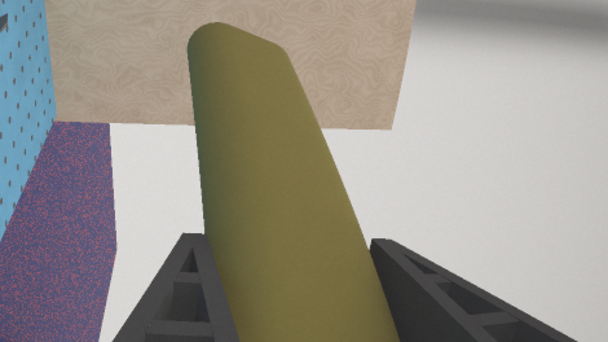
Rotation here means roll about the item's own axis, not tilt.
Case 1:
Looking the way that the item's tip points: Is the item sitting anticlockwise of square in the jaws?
No
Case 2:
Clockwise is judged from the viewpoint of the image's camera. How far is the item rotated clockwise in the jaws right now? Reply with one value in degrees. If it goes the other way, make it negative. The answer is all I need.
18
